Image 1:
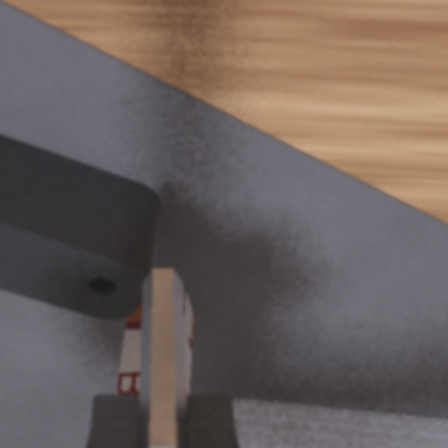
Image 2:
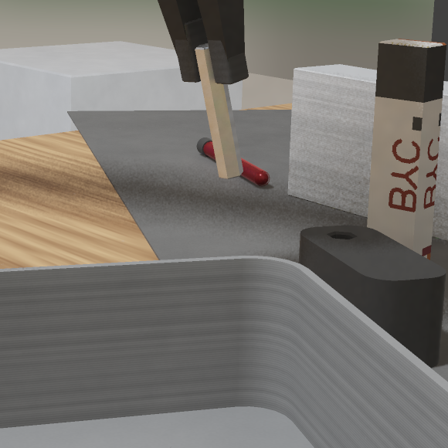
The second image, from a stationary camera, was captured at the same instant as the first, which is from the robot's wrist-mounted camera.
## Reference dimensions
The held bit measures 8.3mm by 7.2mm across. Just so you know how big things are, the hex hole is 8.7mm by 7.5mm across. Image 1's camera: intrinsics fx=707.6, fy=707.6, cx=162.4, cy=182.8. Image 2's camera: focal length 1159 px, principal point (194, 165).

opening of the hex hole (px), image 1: (102, 288)
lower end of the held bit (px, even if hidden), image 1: (162, 280)
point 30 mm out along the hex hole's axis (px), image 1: (83, 391)
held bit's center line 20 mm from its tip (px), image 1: (162, 353)
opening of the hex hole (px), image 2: (342, 235)
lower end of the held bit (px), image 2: (231, 175)
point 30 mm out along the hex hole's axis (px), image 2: (347, 147)
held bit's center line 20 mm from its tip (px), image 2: (220, 116)
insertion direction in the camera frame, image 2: [-0.03, 0.98, 0.21]
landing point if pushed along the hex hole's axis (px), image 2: (229, 239)
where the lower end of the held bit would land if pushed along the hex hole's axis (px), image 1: (171, 204)
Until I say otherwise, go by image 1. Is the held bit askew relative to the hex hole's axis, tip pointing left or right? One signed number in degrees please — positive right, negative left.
-4
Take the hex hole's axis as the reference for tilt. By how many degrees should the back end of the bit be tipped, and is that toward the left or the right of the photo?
4°, toward the left.
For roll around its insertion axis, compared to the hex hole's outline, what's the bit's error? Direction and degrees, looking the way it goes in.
Counterclockwise 23°
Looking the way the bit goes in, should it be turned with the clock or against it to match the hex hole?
With it
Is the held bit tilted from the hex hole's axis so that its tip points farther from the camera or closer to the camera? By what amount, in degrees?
12 deg farther
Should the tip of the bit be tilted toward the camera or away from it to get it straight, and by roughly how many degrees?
Toward the camera, 12°
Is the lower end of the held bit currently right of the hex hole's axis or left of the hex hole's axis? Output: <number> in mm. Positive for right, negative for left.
+13.8
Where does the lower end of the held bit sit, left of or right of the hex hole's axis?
right
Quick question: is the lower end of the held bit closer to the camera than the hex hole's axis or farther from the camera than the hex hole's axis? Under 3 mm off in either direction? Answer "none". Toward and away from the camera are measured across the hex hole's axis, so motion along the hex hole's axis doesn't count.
closer
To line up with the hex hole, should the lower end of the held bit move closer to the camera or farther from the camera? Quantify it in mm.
36.9 mm farther
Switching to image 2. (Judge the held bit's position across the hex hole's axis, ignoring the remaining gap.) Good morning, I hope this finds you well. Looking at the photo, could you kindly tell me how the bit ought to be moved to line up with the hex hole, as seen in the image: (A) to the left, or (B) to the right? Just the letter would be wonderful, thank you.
B
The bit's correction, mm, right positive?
37.3 mm
